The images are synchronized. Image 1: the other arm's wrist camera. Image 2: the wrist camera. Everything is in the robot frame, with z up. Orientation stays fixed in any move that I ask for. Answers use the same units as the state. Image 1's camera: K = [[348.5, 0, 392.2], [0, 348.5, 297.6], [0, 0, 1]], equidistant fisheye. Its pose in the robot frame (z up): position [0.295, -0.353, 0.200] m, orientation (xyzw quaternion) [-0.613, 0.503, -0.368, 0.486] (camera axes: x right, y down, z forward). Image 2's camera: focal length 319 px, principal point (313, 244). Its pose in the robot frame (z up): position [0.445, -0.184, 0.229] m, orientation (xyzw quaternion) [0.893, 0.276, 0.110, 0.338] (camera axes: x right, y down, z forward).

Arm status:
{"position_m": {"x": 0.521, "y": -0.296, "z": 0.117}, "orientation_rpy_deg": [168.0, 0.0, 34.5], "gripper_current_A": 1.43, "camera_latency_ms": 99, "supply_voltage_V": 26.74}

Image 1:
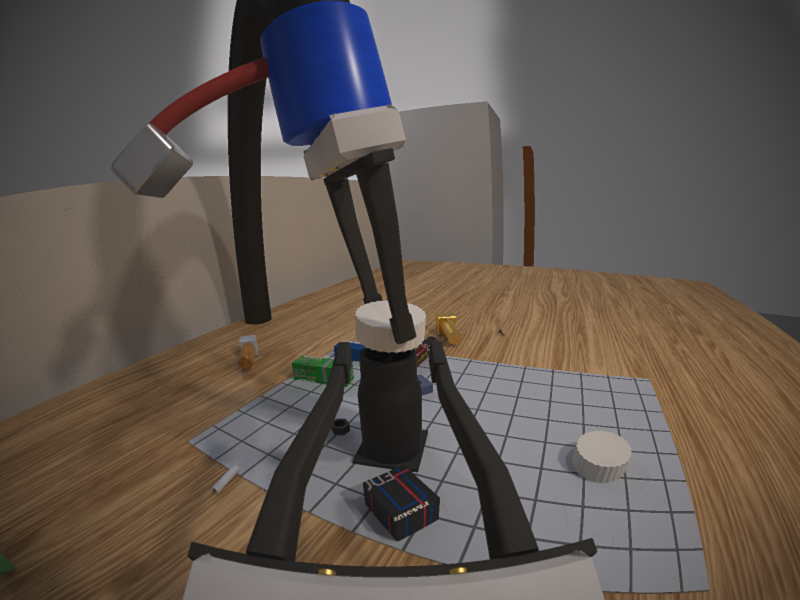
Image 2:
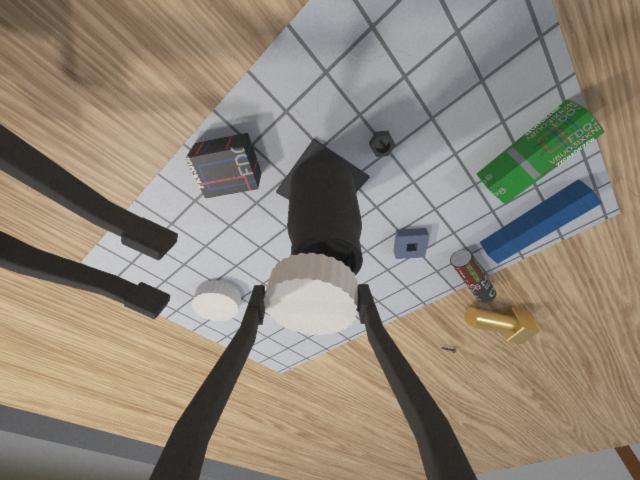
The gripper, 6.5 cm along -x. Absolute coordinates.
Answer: {"x": 0.456, "y": -0.296, "z": 0.117}
